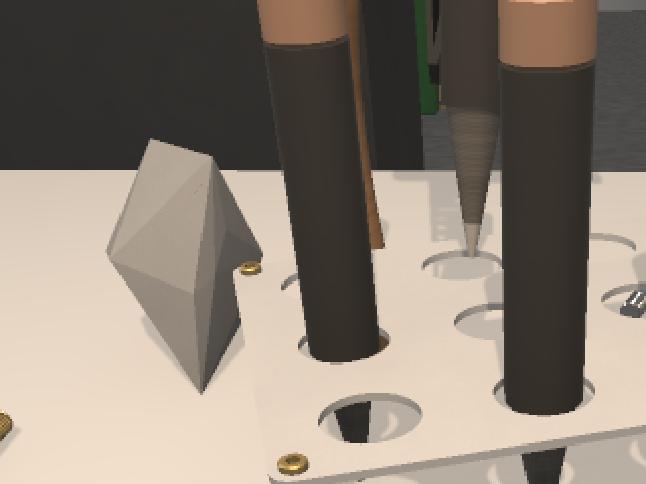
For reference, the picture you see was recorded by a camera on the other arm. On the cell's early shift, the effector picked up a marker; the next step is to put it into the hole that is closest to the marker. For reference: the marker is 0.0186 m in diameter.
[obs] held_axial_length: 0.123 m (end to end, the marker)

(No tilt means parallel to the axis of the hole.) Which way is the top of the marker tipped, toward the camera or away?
away
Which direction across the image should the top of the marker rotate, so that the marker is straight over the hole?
Left
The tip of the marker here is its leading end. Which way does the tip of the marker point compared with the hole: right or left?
Left
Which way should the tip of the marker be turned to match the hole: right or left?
Right
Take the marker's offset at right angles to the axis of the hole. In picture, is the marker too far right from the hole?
Yes
